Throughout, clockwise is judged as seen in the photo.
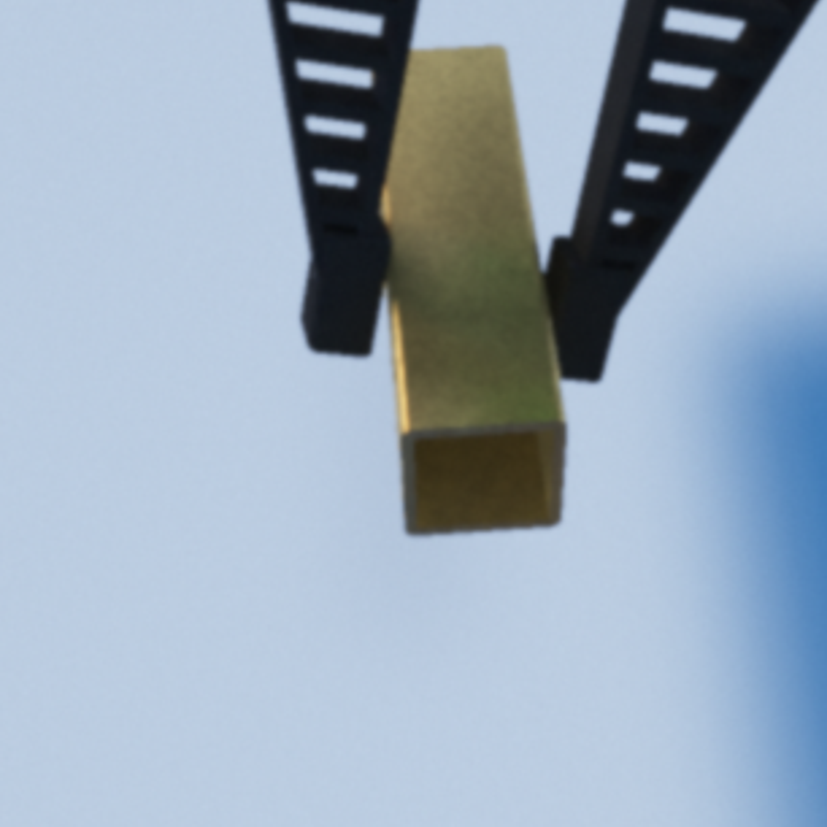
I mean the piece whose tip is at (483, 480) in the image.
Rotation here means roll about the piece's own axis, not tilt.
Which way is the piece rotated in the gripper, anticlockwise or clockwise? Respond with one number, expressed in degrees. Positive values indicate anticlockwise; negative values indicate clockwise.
14.8
